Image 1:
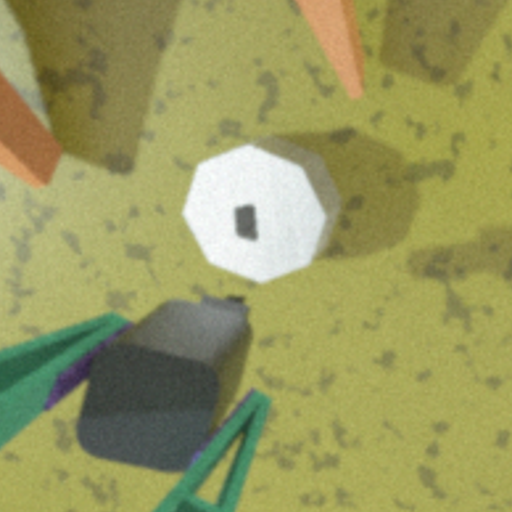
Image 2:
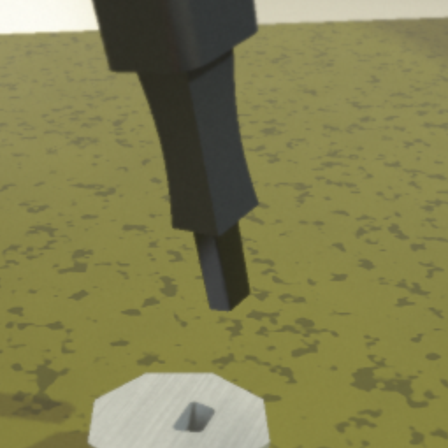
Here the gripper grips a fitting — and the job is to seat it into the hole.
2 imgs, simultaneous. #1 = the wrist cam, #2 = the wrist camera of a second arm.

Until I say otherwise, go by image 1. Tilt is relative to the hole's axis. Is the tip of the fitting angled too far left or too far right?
Too far left
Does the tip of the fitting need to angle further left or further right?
Further right
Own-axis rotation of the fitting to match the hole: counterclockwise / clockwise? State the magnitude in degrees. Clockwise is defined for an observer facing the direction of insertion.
18° counterclockwise
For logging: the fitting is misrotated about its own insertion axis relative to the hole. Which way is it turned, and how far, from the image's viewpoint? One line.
clockwise 18 degrees
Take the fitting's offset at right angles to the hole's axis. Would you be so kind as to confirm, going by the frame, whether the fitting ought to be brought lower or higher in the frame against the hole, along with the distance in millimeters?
Higher, 16.0 mm
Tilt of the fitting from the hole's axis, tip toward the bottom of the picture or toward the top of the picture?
down
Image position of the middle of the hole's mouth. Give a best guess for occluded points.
x=245, y=222
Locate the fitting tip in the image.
x=232, y=310
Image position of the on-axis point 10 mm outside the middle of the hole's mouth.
x=230, y=233
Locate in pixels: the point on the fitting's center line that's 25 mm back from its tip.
x=211, y=335
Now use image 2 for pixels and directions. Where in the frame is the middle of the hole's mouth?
x=195, y=417
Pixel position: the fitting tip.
x=231, y=300
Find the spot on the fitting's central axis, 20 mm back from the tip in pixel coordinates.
x=209, y=182
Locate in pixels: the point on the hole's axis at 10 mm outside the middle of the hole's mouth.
x=195, y=364
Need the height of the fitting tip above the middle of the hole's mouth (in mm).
13.4
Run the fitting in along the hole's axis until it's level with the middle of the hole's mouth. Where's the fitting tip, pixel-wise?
x=228, y=369
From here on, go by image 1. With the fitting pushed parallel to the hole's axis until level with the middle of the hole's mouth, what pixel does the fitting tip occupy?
x=252, y=291
